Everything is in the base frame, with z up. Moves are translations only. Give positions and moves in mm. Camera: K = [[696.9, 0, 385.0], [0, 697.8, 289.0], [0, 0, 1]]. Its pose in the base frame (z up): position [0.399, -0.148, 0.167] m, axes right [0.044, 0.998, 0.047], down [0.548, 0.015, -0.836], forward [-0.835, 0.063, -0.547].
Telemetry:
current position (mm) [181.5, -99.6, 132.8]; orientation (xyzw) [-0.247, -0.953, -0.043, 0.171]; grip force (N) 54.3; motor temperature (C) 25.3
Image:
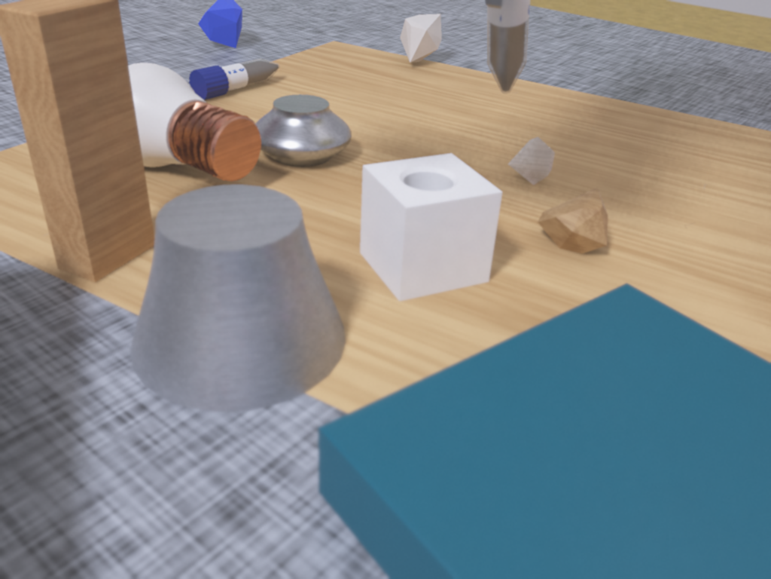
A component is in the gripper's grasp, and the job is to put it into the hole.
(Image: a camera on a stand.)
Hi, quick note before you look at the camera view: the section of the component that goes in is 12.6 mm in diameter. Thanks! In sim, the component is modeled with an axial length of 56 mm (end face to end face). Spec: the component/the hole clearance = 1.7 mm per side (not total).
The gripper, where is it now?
[181.5, -99.6, 132.8]

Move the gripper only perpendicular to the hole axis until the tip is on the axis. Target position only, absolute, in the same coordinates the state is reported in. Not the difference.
[208.0, -126.5, 132.8]

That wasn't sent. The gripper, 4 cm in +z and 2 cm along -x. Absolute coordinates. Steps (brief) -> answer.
Now at [181.5, -99.6, 132.8]
Move by [-20.0, 0.0, 40.0]
x: 181.5 - 20.0 = 161.5
y: -99.6 + 0.0 = -99.6
z: 132.8 + 40.0 = 172.8
So: [161.5, -99.6, 172.8]
